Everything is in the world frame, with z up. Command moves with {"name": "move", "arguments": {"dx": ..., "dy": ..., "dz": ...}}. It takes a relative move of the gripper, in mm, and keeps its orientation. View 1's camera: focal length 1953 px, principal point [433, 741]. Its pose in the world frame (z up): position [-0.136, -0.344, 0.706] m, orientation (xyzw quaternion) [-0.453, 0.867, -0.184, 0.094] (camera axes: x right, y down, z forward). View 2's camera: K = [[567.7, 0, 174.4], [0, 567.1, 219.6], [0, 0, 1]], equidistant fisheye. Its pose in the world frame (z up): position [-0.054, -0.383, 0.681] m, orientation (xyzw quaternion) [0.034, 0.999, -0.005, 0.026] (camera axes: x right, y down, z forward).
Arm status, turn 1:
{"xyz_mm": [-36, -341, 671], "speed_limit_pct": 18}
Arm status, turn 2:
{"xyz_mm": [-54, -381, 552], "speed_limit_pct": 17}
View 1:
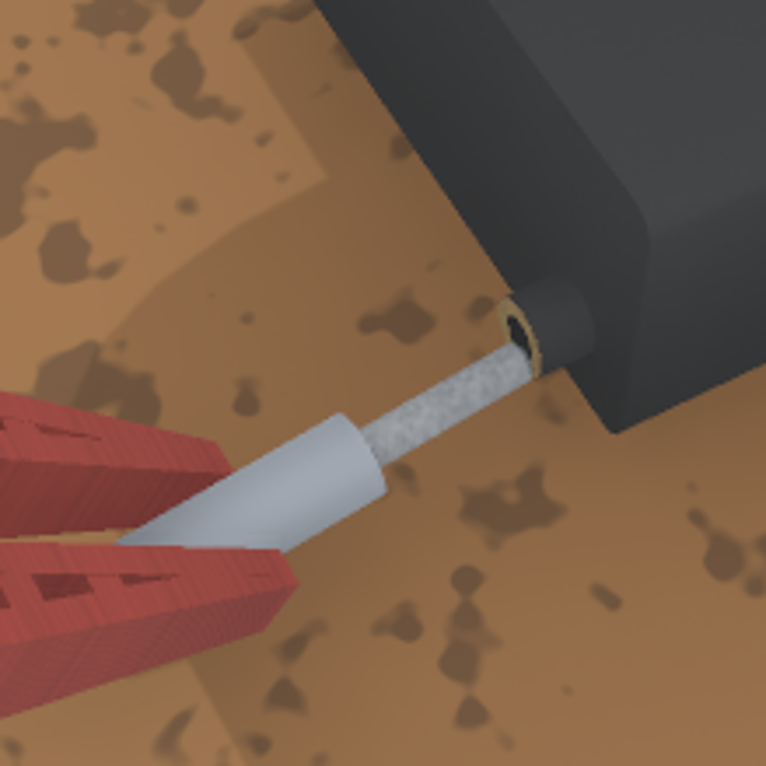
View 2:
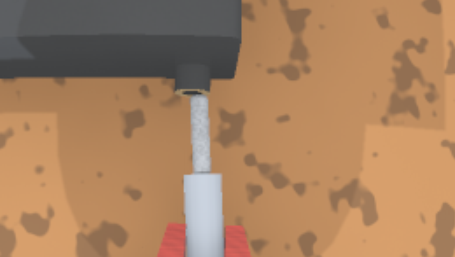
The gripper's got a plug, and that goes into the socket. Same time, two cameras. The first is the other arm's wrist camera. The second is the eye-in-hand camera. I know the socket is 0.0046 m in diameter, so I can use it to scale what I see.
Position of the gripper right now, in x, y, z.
[-54, -381, 552]
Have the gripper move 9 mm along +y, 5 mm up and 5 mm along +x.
{"name": "move", "arguments": {"dx": 5, "dy": 9, "dz": 5}}
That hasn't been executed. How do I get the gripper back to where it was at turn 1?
{"name": "move", "arguments": {"dx": 18, "dy": 40, "dz": 119}}
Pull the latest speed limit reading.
17%
